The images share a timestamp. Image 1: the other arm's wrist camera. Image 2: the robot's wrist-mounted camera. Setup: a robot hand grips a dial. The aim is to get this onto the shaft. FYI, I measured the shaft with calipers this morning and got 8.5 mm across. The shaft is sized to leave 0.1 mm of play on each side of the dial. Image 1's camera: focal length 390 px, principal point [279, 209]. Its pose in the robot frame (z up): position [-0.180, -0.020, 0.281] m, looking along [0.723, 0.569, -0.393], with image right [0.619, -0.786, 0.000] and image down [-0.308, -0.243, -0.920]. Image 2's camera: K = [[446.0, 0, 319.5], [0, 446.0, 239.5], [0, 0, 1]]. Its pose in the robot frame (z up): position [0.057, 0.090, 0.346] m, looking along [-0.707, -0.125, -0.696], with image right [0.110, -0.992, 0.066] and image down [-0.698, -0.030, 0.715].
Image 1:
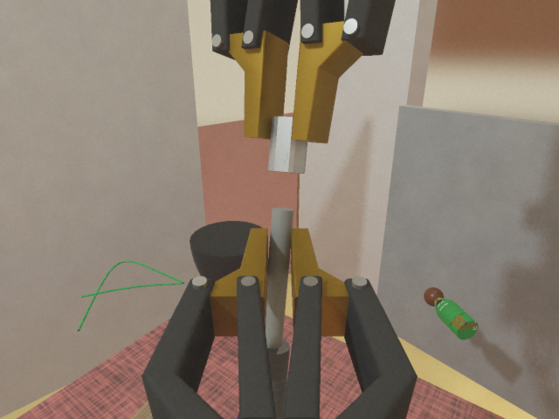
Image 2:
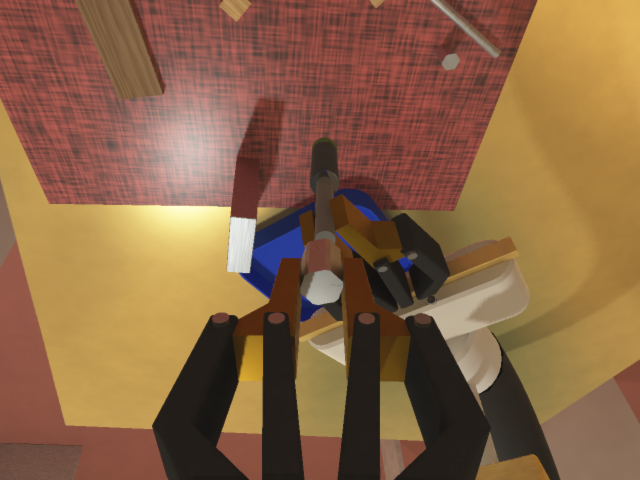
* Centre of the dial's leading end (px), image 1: [286, 171]
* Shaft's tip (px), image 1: [283, 209]
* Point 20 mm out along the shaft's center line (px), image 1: [287, 157]
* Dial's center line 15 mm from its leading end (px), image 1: [289, 133]
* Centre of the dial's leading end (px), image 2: [321, 254]
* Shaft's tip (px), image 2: [325, 240]
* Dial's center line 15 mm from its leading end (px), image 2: [321, 278]
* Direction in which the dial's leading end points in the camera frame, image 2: [0.01, -0.51, 0.86]
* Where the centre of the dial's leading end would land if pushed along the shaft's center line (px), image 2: [321, 235]
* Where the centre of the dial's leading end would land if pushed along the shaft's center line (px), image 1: [283, 208]
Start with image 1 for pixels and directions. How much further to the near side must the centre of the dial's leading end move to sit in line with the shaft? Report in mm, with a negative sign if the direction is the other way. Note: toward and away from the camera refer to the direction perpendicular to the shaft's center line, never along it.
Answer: 2.6
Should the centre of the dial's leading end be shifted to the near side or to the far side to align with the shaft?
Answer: Near side
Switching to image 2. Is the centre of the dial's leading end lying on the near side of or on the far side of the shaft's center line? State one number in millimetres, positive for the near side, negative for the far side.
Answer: 2.3
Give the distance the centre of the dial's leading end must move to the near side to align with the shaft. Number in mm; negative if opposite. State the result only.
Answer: -2.3
